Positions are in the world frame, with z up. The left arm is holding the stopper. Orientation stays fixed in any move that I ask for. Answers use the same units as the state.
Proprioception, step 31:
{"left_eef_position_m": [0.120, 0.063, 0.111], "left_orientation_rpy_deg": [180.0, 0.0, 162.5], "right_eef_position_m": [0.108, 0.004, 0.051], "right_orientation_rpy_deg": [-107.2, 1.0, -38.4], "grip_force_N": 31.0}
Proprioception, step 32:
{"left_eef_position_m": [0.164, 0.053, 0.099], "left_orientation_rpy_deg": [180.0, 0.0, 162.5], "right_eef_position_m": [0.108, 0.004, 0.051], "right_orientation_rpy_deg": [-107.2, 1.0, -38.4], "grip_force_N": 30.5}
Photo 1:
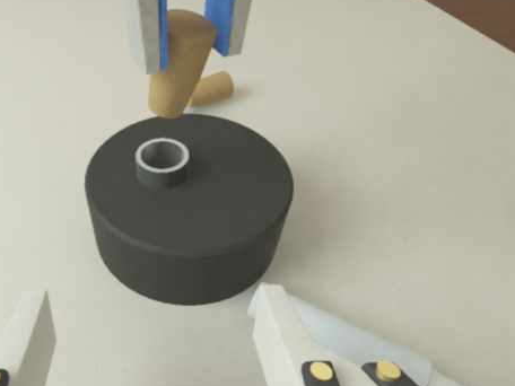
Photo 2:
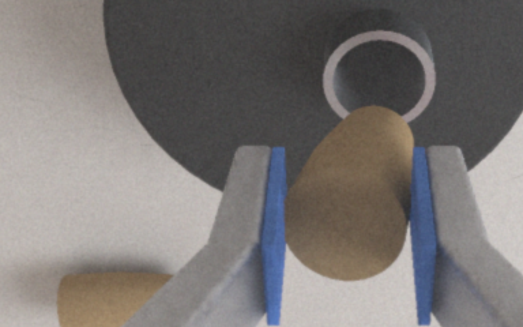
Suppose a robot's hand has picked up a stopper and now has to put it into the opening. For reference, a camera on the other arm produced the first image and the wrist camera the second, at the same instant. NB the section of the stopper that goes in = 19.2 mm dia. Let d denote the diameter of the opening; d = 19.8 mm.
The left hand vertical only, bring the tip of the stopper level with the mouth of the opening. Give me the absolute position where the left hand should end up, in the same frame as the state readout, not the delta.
[0.164, 0.053, 0.074]

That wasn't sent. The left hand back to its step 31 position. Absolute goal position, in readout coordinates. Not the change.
[0.120, 0.063, 0.111]

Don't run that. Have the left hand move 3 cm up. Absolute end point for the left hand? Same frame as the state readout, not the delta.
[0.164, 0.053, 0.129]
